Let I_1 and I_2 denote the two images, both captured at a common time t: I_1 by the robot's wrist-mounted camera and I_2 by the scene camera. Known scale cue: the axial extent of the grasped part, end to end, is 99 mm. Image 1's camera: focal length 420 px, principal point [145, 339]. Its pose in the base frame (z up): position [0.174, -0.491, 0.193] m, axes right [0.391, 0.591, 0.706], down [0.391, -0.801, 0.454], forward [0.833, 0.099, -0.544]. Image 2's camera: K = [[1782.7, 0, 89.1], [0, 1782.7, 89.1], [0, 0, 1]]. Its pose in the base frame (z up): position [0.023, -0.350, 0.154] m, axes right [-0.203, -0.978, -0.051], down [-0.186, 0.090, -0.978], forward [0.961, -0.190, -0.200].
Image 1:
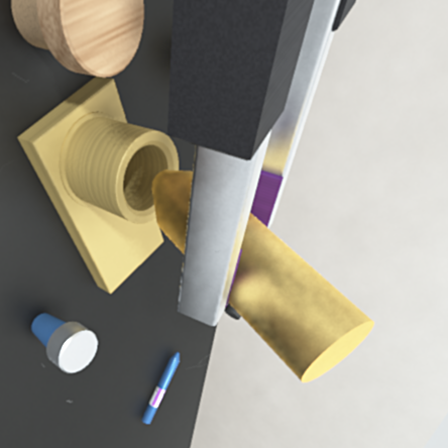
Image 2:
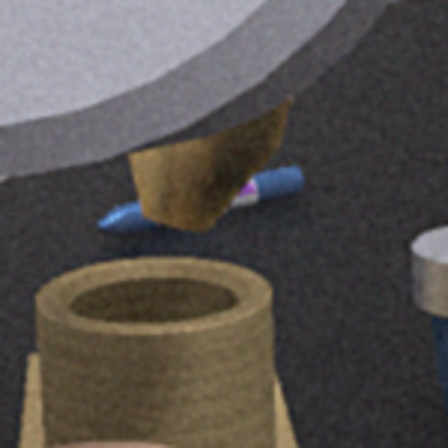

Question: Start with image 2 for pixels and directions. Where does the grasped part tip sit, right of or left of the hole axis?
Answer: right

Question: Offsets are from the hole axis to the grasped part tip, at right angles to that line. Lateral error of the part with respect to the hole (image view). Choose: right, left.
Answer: Right

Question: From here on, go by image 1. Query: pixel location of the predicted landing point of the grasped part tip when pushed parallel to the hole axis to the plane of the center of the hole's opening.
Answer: [140, 174]

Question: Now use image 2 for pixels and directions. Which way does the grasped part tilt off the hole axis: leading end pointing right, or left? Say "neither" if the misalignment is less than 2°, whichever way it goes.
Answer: left

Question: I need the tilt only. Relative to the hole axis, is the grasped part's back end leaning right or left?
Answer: right

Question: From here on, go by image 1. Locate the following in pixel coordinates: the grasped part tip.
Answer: [162, 182]

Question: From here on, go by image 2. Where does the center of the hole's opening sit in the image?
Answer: [153, 292]

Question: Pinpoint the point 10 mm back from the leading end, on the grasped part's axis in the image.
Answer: [189, 164]

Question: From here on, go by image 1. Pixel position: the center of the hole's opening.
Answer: [149, 180]

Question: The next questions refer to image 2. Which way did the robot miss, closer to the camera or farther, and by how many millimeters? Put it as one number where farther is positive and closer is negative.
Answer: -5.8 mm

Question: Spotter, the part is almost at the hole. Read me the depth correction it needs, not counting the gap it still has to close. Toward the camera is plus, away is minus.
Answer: -5.8 mm

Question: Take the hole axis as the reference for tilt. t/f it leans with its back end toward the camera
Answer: false

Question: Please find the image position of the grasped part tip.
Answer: [175, 223]

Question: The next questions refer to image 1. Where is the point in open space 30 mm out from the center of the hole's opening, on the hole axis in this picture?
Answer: [201, 198]

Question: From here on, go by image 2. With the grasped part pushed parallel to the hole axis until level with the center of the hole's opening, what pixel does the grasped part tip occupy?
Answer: [178, 302]

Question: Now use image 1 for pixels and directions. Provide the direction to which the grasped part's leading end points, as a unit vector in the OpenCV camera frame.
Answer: [-0.52, -0.71, 0.47]

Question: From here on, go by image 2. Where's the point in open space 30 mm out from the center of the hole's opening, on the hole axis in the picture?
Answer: [145, 119]

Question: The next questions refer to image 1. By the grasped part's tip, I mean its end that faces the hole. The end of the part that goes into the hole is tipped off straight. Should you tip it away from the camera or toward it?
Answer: toward

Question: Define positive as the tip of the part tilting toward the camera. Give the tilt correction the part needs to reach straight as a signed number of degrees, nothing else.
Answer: 5
